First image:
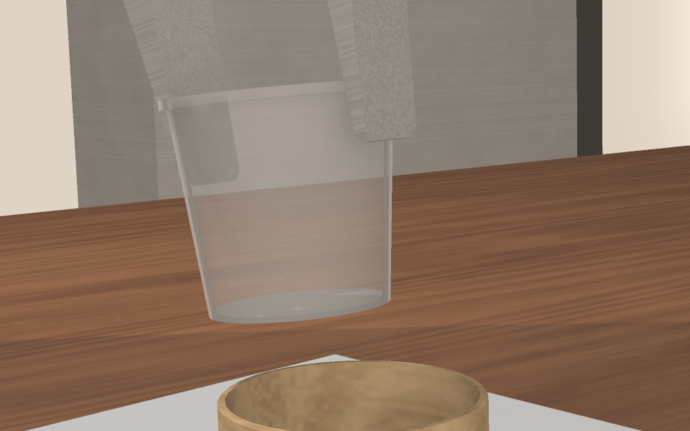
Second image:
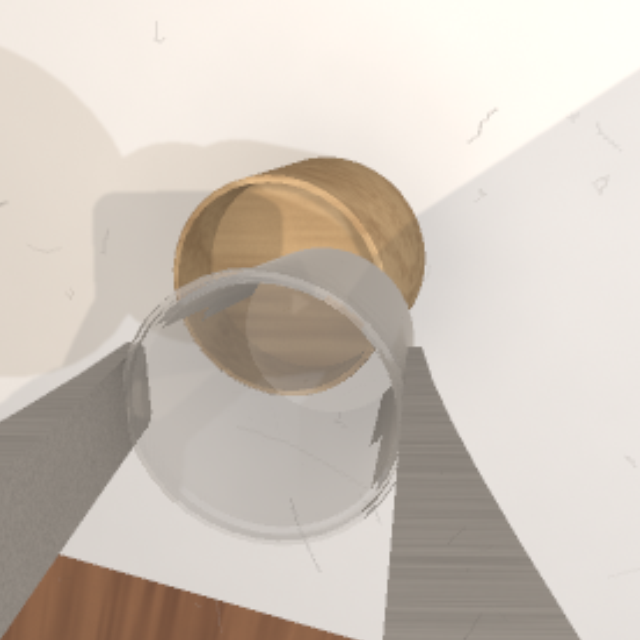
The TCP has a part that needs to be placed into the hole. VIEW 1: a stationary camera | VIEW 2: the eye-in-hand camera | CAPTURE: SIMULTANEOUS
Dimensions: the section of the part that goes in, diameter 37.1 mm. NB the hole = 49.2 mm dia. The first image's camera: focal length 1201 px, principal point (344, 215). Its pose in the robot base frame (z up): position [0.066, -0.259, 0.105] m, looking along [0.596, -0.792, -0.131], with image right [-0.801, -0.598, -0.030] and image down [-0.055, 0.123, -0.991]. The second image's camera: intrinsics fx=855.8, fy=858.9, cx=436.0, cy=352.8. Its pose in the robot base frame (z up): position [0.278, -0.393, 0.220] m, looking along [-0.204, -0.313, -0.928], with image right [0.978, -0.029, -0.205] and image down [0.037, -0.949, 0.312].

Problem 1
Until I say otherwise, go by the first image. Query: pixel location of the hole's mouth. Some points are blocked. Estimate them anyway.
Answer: (352, 393)
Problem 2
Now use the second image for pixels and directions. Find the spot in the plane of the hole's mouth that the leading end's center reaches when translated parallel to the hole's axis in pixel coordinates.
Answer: (348, 315)
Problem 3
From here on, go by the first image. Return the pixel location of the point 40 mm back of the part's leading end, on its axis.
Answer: (281, 110)
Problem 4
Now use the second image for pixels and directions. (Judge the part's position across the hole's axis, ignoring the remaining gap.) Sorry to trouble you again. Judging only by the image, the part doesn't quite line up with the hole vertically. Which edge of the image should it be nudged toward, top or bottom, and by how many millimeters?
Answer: Top, 4.9 mm
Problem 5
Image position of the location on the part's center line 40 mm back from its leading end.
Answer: (270, 406)
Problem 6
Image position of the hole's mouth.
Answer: (277, 290)
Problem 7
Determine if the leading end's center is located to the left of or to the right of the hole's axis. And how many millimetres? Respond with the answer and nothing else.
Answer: Right, 16.9 mm
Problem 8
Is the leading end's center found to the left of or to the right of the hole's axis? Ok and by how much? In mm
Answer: Right, 16.9 mm
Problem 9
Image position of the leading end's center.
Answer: (327, 333)
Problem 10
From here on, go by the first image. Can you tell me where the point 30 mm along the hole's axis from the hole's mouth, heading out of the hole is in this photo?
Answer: (347, 240)
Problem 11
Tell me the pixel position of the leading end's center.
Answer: (300, 306)
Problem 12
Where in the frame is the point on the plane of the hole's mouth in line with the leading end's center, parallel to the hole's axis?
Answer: (302, 375)
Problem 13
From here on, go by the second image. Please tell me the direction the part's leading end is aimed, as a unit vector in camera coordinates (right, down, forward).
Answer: [0.12, -0.33, 0.94]
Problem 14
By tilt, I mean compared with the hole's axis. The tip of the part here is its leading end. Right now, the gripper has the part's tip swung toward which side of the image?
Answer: Left
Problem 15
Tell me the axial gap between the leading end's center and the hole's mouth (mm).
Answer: 14.5 mm
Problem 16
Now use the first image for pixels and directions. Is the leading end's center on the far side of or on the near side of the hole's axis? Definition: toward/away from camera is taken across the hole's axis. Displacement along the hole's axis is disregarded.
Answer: Far side
